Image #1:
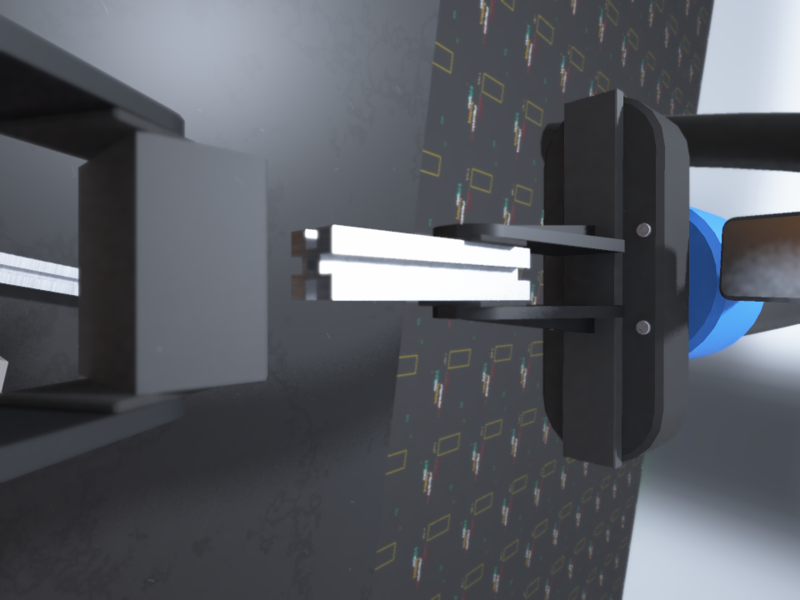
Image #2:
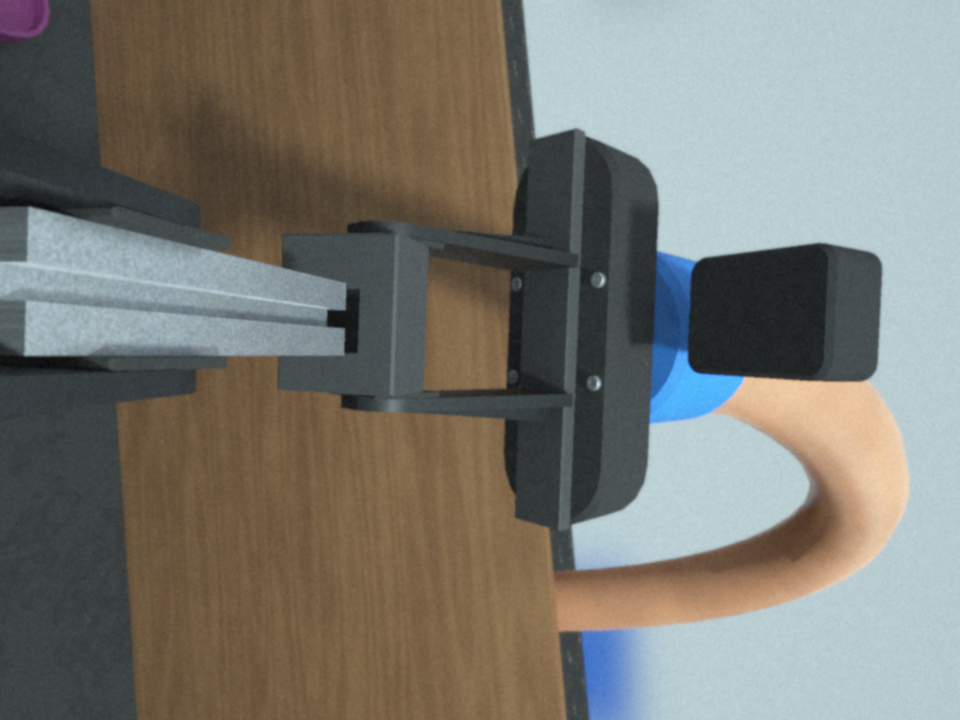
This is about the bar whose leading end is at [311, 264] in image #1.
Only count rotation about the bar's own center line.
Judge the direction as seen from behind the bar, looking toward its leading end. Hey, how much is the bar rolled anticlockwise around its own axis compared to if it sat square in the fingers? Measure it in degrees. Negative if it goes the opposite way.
0
